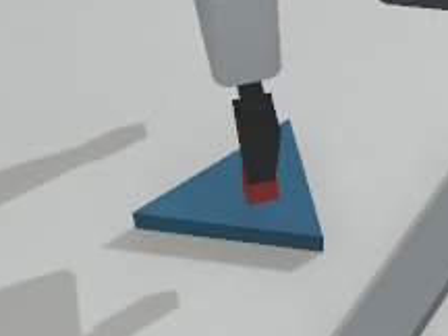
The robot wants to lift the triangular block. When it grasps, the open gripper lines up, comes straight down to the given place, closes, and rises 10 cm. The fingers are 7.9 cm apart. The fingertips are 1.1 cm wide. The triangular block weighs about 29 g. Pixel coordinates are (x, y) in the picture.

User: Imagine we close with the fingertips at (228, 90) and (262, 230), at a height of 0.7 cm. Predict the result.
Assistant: A finger hits the triangular block on the way in.
